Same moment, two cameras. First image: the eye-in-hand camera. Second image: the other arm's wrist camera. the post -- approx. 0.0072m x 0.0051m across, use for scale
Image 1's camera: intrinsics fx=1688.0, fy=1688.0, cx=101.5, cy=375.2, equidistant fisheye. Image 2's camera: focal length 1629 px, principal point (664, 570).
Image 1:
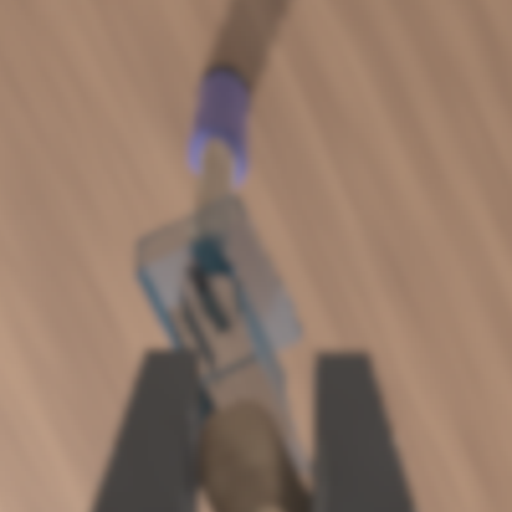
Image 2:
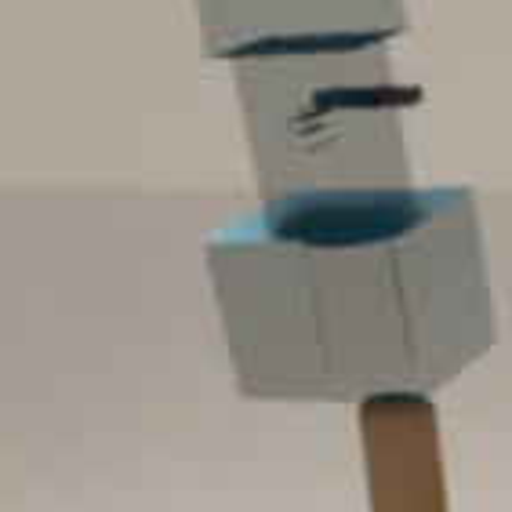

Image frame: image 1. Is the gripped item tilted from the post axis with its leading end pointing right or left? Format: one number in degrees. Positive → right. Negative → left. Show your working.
Leading end at (214, 274)
50 mm back along its center line: (241, 415)
If it were straight, that would be at (200, 423)
The difference has a component of 40.1 px right
At about 9.75 px/mm, that's 40.1 / 9.75 = 4.1 mm
Its rear end leans asin(4.1 / 50) = 5° that way, so its leading end points left
So: -5
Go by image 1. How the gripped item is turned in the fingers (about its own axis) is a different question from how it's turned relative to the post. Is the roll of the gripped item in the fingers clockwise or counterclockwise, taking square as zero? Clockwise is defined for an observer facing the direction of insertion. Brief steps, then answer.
Across its leading end, its midline runs from (161, 299) to (266, 248)
Square in the fingers, that would run from (155, 275) to (272, 273)
So it's rolled about 26° counterclockwise
So: counterclockwise
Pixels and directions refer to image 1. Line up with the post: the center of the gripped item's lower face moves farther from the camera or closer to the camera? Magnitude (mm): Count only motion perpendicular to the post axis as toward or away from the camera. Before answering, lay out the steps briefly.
Image 1: leading end at (214, 274), post at (208, 255)
Image 2: leading end at (371, 369), post at (395, 398)
Let g be the gap along the axis, d the offset away from image 1's camera, and s the offset to the right in image 1
s ≈ 0.9 mm
In image 1 it looks 2.4 mm out along the axis: 0.3 g + 0.95 d - 0.01 s = 2.4
In image 2 it looks 2.6 mm out along the axis: 0.96 g + 0.24 d - 0.13 s = 2.6
Solving: g = 2.4 mm, d = 1.8 mm
So: 1.8 mm closer
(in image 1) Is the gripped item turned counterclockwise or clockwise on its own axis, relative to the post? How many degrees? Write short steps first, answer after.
Across its leading end, its midline runs from (161, 299) to (266, 248)
Matched to the post, that would run from (160, 297) to (267, 250)
So it's rolled about 2° counterclockwise
So: 2° counterclockwise
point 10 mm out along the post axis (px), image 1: (206, 279)
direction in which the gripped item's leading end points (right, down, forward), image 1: [0.01, -0.35, 0.94]
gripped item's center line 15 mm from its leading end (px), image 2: (337, 194)
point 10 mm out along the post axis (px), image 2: (380, 281)
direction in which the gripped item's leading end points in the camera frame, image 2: [0.10, 0.89, 0.45]
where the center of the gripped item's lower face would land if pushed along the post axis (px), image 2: (375, 396)
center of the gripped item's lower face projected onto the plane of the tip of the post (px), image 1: (214, 268)
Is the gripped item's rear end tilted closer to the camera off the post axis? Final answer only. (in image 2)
yes
